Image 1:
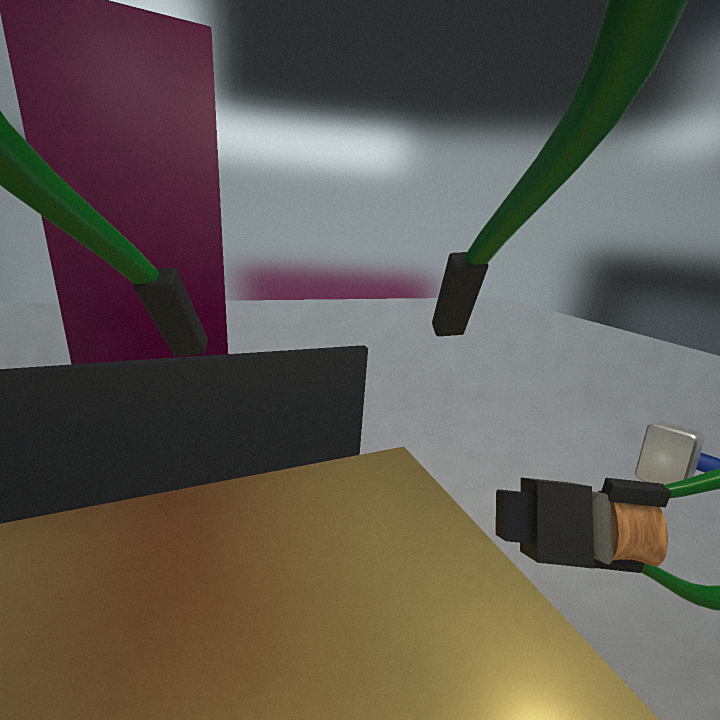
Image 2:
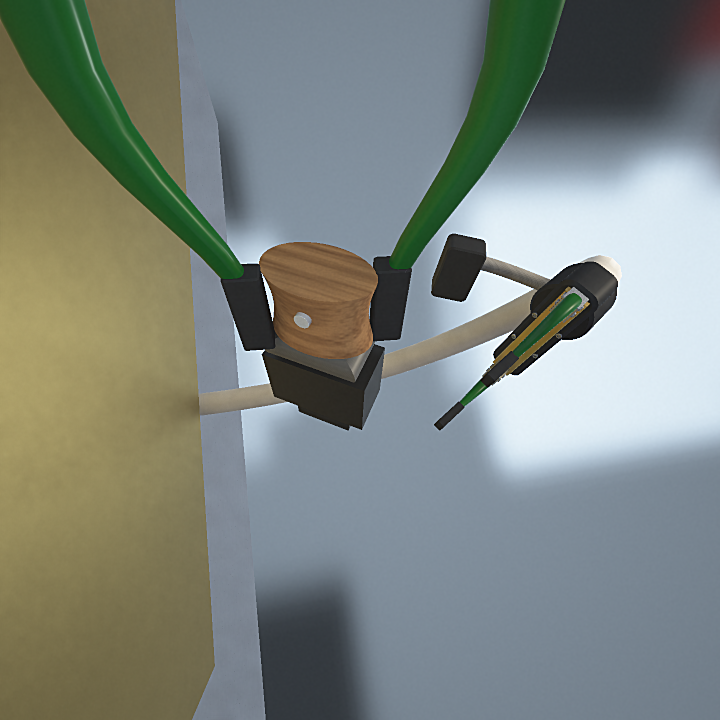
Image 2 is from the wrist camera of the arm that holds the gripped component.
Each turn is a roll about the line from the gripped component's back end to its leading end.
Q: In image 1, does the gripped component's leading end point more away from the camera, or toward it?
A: toward
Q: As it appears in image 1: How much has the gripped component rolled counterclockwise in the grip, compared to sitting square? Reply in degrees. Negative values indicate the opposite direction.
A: 28.9
